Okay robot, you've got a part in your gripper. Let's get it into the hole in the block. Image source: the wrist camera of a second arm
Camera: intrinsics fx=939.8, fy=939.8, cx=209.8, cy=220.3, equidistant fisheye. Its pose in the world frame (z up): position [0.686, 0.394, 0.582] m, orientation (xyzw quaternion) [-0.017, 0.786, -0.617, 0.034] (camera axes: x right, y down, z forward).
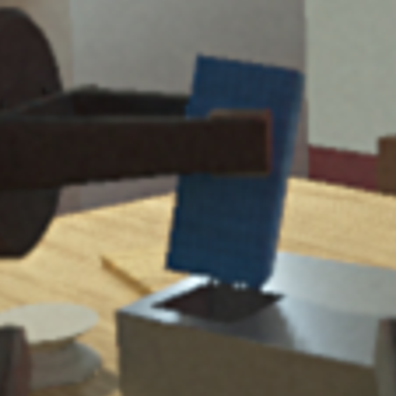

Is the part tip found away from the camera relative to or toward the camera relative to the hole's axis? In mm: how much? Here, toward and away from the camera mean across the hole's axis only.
Unclear from this view: somewhere between 11 mm toward and 3 mm away. I'd look again from closer, or from another side.
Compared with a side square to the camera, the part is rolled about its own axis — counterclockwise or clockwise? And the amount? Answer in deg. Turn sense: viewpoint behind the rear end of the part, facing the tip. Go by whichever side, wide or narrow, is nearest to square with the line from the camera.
9 degrees clockwise
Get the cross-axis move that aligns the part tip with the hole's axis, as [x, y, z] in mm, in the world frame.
[0.6, -0.4, 0.0]
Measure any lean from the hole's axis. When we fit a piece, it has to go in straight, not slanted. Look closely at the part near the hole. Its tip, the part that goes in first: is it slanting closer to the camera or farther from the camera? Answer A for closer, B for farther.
A
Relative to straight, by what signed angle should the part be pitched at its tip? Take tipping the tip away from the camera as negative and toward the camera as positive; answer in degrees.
-7°
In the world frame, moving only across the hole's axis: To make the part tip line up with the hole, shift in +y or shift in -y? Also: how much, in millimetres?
Can't tell exactly from this view: probably between 8 mm -y and 6 mm +y. A closer look or another angle would help.
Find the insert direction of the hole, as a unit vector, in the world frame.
[0.00, 0.00, -1.00]
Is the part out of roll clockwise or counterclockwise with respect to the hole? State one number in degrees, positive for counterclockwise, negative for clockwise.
25
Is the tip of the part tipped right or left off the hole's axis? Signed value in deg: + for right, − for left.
-11
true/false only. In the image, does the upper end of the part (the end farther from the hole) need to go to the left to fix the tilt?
true
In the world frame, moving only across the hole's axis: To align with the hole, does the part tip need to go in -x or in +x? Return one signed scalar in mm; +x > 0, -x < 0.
1
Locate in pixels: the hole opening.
(219, 300)
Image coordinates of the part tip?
(220, 273)
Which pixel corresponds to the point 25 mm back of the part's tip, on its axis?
(233, 188)
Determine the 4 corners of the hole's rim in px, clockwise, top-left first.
(145, 306), (207, 279), (290, 294), (232, 325)
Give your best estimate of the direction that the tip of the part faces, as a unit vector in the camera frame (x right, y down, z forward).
[-0.16, 0.98, 0.11]
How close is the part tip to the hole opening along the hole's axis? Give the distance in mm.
9 mm
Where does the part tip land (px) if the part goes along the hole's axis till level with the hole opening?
(221, 301)
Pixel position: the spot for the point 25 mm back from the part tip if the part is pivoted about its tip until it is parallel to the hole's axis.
(217, 188)
